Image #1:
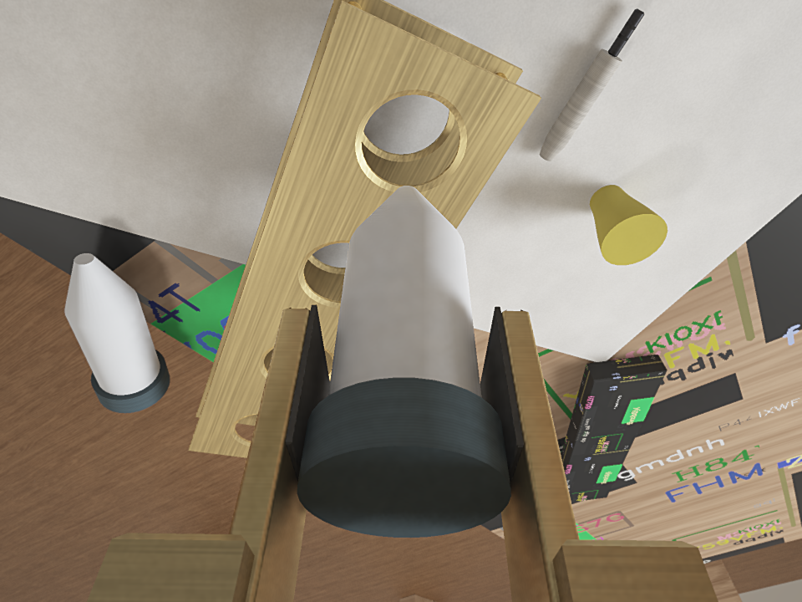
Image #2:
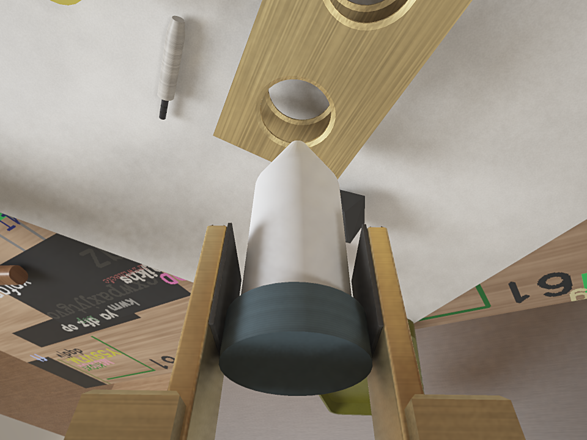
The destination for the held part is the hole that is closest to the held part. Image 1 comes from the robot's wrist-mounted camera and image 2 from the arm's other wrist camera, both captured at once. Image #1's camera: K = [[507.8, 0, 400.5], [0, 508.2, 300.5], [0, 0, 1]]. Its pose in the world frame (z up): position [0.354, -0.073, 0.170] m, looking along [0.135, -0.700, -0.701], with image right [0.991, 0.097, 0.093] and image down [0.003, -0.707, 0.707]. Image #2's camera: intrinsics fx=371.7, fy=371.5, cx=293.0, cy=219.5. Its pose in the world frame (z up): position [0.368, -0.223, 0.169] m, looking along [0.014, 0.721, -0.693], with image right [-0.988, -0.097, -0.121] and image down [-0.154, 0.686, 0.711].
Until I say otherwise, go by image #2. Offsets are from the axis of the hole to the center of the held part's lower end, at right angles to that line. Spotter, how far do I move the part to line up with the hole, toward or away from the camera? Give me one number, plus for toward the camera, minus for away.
-1.7 mm

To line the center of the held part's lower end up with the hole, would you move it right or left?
left

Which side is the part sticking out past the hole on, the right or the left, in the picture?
right

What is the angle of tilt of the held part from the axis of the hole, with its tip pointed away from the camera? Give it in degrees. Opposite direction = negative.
+1.3

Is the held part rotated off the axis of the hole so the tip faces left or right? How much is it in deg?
left, 6.0°

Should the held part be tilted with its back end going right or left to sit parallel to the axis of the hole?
left
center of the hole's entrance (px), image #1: [411, 145]
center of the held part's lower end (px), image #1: [406, 196]
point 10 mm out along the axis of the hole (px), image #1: [415, 163]
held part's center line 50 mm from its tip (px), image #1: [405, 347]
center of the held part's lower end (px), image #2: [297, 148]
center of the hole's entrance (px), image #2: [295, 115]
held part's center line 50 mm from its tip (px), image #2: [296, 258]
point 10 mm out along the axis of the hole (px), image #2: [292, 128]
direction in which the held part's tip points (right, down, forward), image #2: [0.01, -0.71, 0.70]
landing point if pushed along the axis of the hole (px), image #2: [304, 113]
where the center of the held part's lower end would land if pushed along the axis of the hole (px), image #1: [398, 149]
